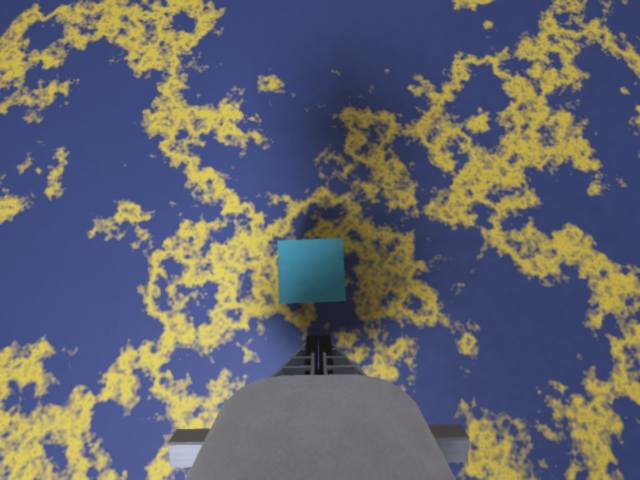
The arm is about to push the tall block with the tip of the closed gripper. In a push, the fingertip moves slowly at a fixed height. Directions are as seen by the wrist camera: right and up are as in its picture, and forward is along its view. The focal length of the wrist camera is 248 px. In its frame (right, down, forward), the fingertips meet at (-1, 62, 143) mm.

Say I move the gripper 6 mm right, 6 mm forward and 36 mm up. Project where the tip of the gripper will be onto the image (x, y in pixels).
(329, 283)

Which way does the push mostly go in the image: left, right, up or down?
up

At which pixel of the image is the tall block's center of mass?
(312, 272)

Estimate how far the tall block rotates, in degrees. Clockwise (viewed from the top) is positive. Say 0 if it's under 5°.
-18

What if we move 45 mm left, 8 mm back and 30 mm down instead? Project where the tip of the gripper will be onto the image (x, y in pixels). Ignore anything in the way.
(236, 409)
